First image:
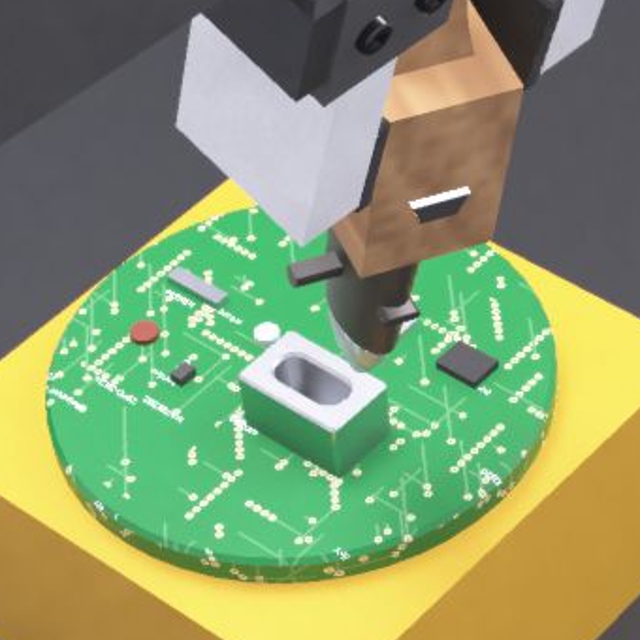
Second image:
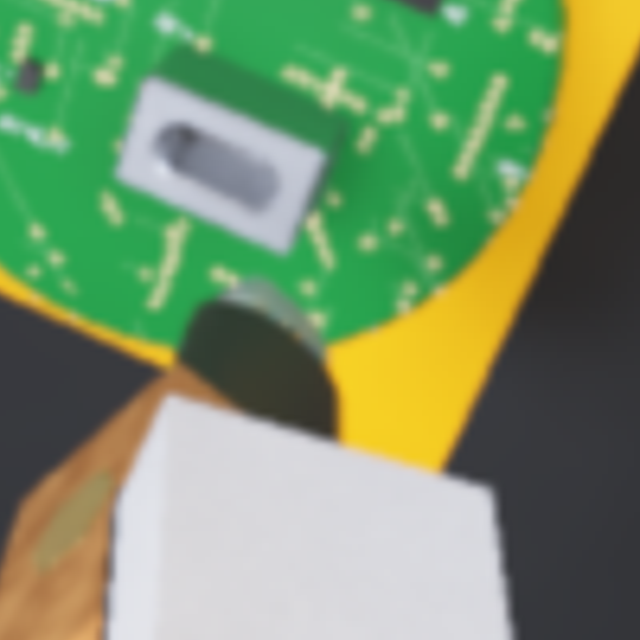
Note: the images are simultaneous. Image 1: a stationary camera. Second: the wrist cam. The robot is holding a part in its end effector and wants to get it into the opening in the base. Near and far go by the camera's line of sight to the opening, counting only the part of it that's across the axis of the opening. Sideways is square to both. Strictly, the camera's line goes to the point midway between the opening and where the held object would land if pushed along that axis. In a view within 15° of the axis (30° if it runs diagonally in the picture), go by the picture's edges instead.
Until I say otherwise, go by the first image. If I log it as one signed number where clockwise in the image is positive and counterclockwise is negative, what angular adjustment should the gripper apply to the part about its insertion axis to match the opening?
-24.5°
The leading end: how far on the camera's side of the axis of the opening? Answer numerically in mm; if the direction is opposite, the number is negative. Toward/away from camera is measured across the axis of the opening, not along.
9.8
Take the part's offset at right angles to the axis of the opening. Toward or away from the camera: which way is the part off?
Toward the camera
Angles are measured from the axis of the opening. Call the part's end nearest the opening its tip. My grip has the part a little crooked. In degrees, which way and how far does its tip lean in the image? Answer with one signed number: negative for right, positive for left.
9.7°
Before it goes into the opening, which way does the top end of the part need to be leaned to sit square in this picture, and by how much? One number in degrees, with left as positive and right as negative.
9.7°
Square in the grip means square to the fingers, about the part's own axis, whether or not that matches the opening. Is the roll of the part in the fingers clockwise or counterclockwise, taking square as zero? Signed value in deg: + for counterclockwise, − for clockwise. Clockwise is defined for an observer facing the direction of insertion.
-20.6
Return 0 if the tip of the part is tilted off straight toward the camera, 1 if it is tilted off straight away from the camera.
1
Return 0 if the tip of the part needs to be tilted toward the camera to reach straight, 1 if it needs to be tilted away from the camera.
0
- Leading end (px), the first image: [354, 350]
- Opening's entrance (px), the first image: [311, 378]
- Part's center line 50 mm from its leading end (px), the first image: [397, 74]
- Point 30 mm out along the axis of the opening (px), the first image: [287, 211]
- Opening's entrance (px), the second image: [215, 168]
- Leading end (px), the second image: [276, 310]
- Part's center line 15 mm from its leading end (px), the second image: [259, 407]
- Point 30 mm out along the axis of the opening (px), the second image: [91, 322]
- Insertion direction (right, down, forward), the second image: [0.28, -0.52, 0.81]
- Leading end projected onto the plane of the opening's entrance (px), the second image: [322, 240]
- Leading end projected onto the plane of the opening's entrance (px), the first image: [364, 424]
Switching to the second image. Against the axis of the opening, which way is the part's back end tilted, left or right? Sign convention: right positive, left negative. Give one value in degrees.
11.5
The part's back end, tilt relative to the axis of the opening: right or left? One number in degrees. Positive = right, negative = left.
11.5
